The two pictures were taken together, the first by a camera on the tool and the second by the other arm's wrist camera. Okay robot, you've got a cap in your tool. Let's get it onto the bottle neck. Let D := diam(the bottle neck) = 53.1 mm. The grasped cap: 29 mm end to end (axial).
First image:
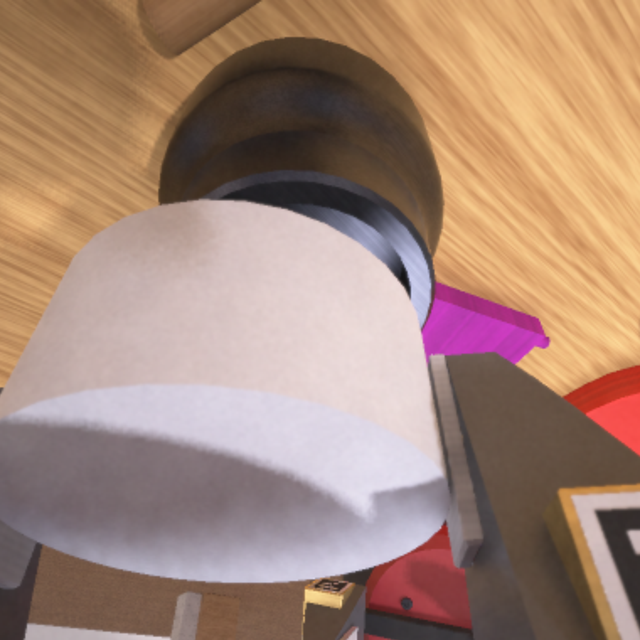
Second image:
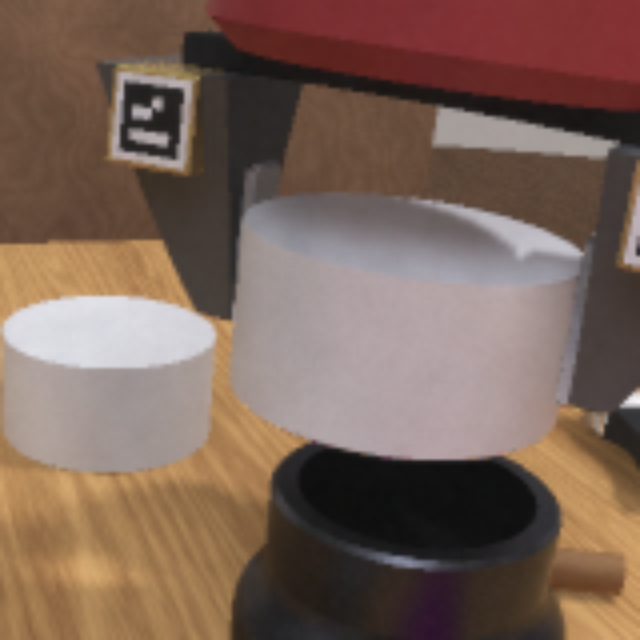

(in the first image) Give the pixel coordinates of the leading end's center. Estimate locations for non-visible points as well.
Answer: [249, 362]

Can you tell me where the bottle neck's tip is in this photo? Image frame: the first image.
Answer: [300, 308]

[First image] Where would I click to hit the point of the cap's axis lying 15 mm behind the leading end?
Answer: [239, 435]

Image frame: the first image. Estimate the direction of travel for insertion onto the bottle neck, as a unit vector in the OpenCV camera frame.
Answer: [-0.02, -0.80, 0.60]

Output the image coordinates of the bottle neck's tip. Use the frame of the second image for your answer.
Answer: [418, 488]

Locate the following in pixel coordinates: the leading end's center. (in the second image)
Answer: [394, 389]

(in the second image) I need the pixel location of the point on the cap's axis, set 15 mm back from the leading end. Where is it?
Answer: [405, 309]

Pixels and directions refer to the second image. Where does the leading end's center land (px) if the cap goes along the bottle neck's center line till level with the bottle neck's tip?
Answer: [383, 470]

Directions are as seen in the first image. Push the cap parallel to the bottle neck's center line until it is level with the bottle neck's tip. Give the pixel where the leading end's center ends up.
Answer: [257, 299]

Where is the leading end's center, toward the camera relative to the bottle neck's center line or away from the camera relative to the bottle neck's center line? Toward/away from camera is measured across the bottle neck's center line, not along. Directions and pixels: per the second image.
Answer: Away

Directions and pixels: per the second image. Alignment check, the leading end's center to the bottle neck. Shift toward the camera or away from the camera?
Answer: Toward

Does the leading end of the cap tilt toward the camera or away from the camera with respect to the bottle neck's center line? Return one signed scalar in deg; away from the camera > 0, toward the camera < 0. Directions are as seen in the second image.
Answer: 0

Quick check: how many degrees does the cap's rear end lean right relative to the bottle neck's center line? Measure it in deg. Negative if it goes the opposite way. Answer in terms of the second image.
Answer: 0
